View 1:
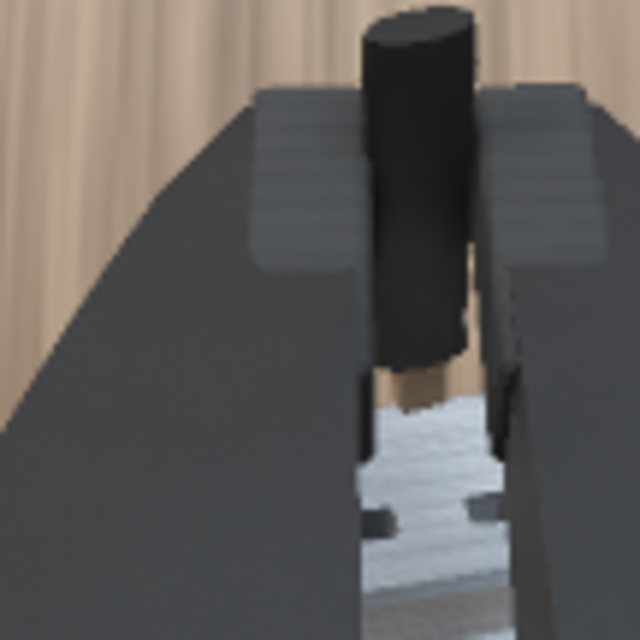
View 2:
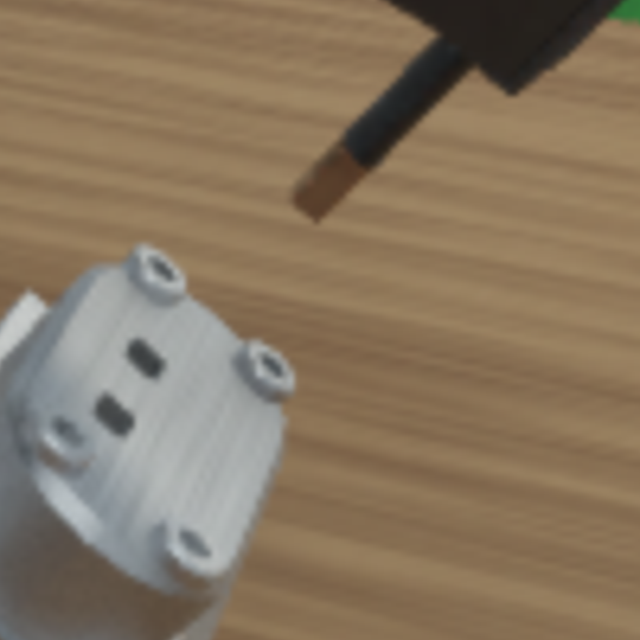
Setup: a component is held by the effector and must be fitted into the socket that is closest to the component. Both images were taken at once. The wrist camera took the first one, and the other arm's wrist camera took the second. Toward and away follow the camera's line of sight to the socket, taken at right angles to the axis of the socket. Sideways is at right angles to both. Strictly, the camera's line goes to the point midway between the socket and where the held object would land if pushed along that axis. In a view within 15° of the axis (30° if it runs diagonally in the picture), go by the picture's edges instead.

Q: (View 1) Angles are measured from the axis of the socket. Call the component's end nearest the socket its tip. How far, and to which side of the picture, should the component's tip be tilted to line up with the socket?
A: 5° to the left

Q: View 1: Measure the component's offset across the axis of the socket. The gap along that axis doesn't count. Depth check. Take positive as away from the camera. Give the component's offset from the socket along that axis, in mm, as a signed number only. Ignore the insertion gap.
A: +1.1

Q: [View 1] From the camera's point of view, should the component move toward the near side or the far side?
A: Toward the near side.

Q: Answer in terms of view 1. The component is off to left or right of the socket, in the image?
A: Right

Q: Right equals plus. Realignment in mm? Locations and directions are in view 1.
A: -2.9 mm

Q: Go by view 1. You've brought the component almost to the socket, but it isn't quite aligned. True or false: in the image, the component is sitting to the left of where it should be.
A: False
